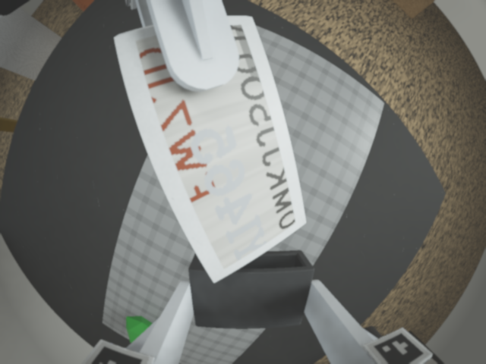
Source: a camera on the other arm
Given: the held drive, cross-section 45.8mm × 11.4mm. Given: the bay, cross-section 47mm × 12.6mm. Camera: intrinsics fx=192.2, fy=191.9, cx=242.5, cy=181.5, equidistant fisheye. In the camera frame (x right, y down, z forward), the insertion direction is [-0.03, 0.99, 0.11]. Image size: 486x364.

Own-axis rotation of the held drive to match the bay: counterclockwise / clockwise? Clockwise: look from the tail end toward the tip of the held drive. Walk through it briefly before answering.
Across its tip, its midline runs from (213, 274) to (295, 222)
Matched to the bay, that would run from (210, 260) to (306, 232)
So it's rolled about 26° counterclockwise
=> Clockwise
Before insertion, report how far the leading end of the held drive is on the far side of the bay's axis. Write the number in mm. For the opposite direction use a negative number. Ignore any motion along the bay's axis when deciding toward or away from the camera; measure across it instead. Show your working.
Tip at (258, 248), bay at (251, 260)
Gap along the axis ≈ 9.7 mm
Pushed straight in, it lands at (256, 267)
Its miss has a component of 6.7 px closer to the camera
Scale that way ≈ 1.1 px/mm
Offset = 6.7 / 1.1 = 6.1 mm
=> -6.1
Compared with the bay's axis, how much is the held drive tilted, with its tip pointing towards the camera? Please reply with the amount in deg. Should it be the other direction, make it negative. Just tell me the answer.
-17
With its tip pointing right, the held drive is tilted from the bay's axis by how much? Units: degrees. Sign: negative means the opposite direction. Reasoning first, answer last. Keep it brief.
Tip at (258, 248)
50 mm back along its center line: (217, 128)
If it were straight, that would be at (263, 124)
The difference has a component of 42.1 px left
At about 2.85 px/mm, that's 42.1 / 2.85 = 14.8 mm
Its tail end leans asin(14.8 / 50) = 17° that way, so its tip points right
=> +17
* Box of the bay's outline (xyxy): [198, 252, 304, 265]
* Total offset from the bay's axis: 6.6 mm
